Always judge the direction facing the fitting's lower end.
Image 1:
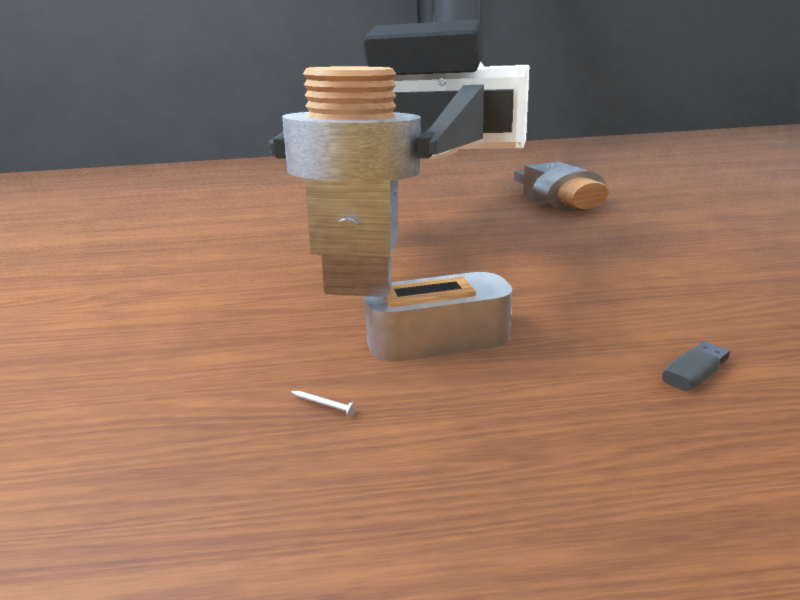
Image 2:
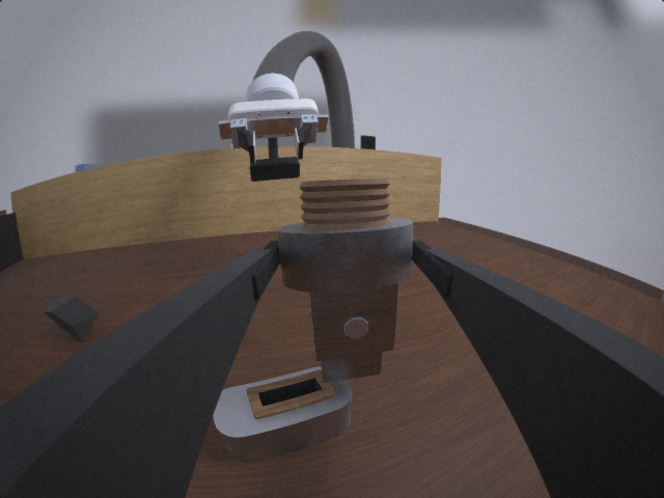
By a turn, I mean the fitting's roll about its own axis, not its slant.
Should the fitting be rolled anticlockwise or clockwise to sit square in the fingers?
Anticlockwise
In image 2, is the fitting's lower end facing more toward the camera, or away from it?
Away
